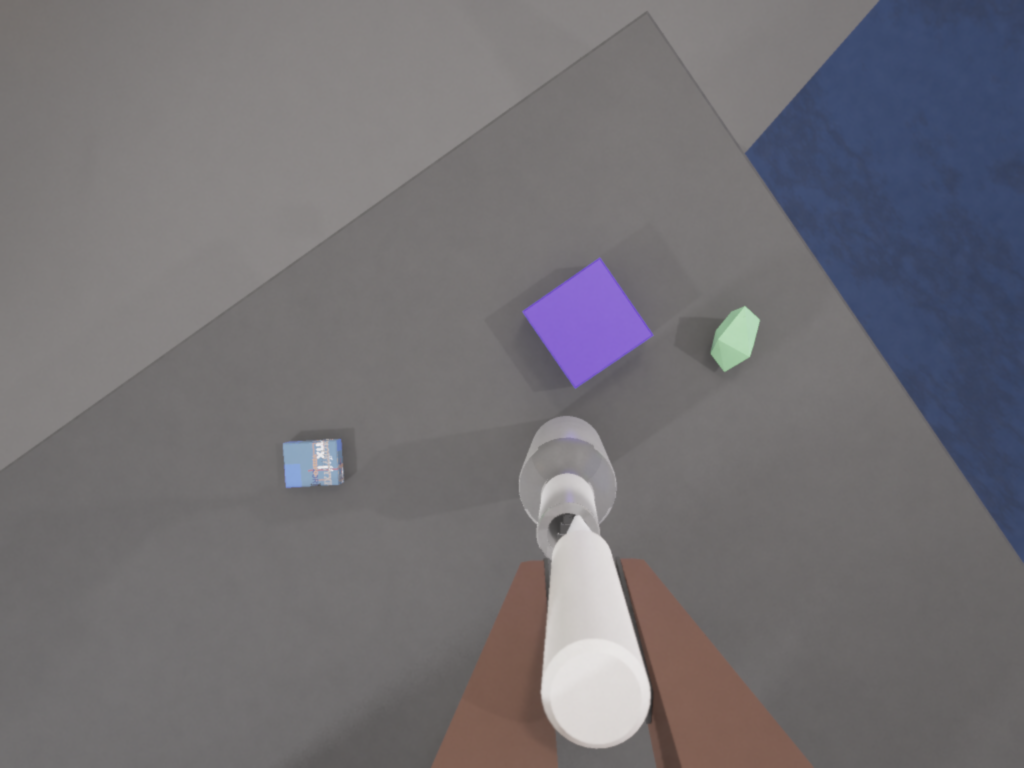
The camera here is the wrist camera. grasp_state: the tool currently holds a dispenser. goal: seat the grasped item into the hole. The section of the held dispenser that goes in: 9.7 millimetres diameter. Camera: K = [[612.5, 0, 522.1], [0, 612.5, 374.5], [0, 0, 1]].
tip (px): [577, 518]
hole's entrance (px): [568, 534]
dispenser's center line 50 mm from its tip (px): [583, 573]
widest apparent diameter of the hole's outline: 43 px
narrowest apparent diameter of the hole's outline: 42 px
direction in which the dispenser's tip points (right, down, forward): [0.07, 0.03, 1.00]
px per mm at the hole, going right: 3.8
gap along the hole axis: 0 mm
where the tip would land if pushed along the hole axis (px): [577, 518]
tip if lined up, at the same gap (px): [568, 534]
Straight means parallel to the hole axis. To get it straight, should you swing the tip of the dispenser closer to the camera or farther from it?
closer
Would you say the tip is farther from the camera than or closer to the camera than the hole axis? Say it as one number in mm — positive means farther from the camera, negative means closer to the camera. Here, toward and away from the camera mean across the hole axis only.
-4
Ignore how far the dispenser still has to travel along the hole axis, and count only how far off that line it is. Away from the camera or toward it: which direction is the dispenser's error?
Toward the camera.
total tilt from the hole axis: 3 degrees
